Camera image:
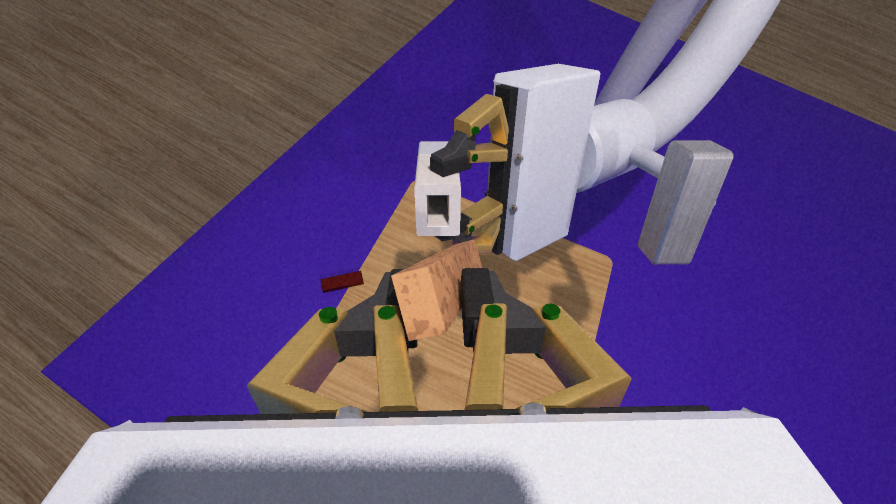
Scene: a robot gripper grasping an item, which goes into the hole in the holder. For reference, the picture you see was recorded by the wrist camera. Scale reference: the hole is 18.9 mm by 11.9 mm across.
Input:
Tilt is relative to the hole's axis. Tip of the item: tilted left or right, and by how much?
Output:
Right by 10°
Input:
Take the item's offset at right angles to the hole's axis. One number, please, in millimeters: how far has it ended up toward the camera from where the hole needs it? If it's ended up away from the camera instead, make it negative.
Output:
-6 mm
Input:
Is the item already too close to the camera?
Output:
No
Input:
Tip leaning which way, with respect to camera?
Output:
Away from the camera.
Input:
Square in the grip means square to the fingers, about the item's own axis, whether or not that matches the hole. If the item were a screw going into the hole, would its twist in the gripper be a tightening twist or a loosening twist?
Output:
It would be a loosening twist of 14 degrees.
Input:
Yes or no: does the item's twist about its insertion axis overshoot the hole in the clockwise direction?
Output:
No
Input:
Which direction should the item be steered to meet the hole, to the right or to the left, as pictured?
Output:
It should be steered to the left.
